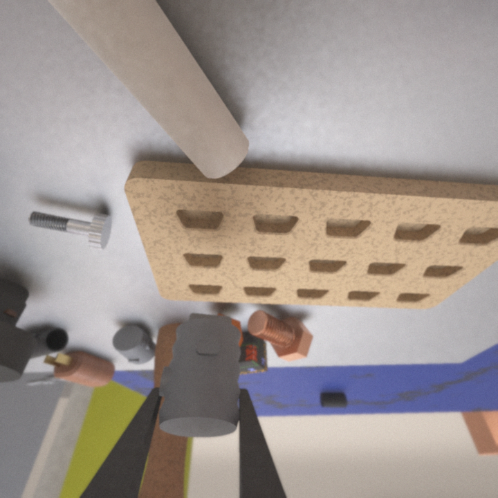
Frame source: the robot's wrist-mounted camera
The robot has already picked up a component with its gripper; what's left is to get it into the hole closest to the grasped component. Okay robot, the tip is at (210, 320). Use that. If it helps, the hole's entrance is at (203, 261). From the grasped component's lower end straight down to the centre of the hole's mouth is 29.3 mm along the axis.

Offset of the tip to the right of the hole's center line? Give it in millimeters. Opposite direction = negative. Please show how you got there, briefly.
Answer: Tip at (210, 320), hole at (203, 261)
Gap along the axis ≈ 29.3 mm
Pushed straight in, it lands at (215, 258)
Its miss has a component of 12.1 px to the right
Scale that way ≈ 2.26 px/mm
Offset = 12.1 / 2.26 = 5.4 mm
=> +5.4

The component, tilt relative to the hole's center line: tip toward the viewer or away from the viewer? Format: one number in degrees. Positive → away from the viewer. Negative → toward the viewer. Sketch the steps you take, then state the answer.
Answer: Tip at (210, 320)
30 mm back along its center line: (200, 408)
If it were straight, that would be at (202, 412)
The difference has a component of 2.7 px toward the viewer
At about 0.56 px/mm, that's 2.7 / 0.56 = 4.8 mm
Its back end leans asin(4.8 / 30) = 9° that way, so its tip points away from the viewer
=> +9

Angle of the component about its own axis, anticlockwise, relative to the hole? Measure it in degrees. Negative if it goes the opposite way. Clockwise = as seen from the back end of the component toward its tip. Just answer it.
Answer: -5

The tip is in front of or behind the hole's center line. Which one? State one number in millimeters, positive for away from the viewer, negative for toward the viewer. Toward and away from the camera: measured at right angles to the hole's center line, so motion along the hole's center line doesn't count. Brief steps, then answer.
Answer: Tip at (210, 320), hole at (203, 261)
Gap along the axis ≈ 29.3 mm
Pushed straight in, it lands at (215, 258)
Its miss has a component of 4.5 px toward the viewer
Scale that way ≈ 1.33 px/mm
Offset = 4.5 / 1.33 = 3.4 mm
=> -3.4
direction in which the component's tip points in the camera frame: [-0.01, -0.66, 0.75]
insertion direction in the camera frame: [-0.01, -0.78, 0.63]
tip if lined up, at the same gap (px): (195, 323)
